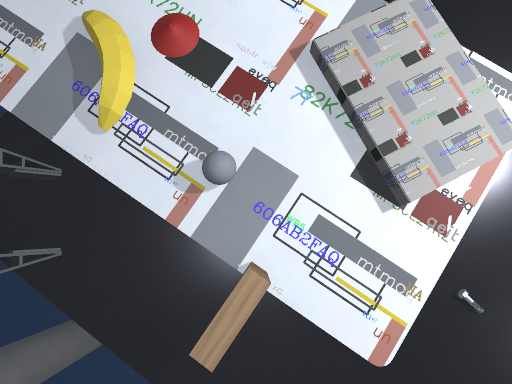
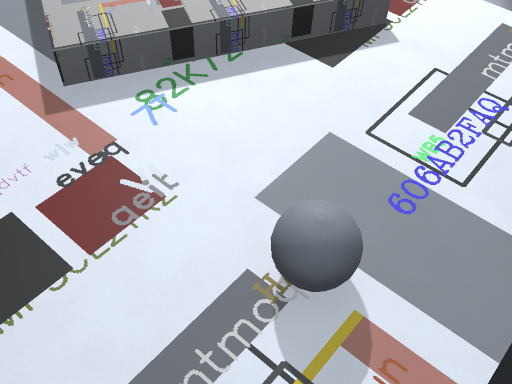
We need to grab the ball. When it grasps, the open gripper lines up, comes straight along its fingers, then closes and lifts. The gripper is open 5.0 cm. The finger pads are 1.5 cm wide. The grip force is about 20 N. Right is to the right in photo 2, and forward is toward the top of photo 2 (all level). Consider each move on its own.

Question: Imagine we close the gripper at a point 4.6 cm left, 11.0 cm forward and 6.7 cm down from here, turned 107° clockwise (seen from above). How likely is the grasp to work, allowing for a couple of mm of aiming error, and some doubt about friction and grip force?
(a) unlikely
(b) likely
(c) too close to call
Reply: a

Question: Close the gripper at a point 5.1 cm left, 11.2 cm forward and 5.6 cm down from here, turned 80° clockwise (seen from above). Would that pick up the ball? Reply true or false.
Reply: false

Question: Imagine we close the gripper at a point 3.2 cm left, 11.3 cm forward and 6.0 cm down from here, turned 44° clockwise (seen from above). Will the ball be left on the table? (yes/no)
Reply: yes
